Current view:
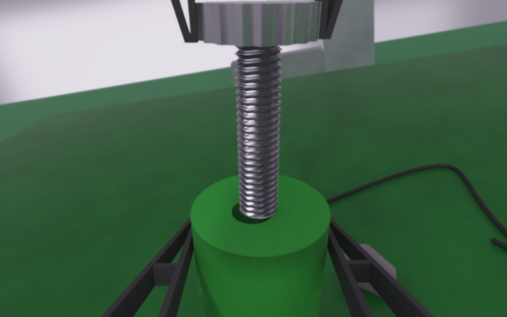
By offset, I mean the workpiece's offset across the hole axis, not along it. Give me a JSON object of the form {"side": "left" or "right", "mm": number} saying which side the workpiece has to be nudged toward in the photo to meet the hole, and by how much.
{"side": "left", "mm": 1.9}

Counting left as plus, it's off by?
-1.9 mm
